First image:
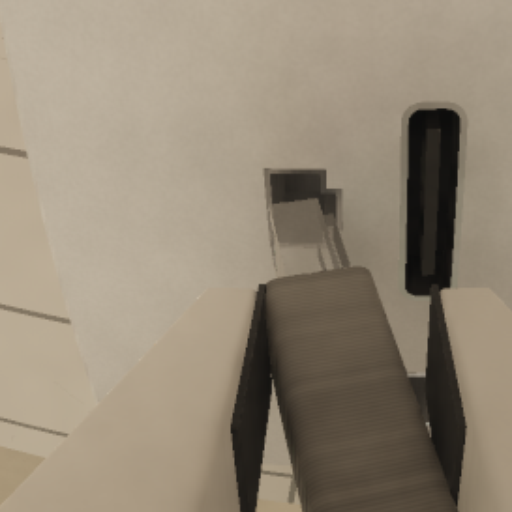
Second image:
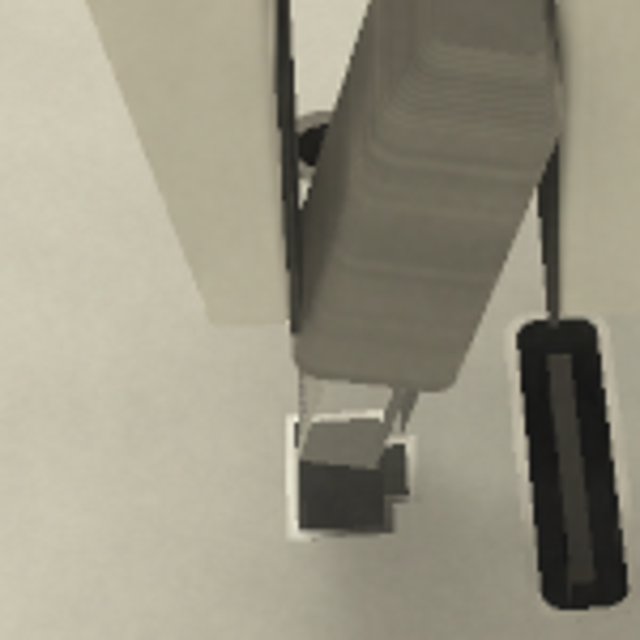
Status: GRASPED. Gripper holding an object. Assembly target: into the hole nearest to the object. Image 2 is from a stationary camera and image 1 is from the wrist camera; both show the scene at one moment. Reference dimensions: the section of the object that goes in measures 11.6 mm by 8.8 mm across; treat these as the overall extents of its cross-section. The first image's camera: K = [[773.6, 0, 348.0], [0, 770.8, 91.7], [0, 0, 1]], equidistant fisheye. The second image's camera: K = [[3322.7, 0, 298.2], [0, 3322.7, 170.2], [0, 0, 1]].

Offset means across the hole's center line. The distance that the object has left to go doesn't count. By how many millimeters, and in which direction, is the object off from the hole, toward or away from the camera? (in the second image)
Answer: 1 mm away from the camera
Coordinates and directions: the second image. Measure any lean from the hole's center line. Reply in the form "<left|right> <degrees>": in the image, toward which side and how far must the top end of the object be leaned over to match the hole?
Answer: left 14.6
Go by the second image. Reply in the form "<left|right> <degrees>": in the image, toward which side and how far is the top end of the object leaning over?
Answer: right 14.6
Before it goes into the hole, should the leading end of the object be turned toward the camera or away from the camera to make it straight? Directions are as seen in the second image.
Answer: toward
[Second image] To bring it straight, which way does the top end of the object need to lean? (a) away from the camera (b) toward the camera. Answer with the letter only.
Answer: a
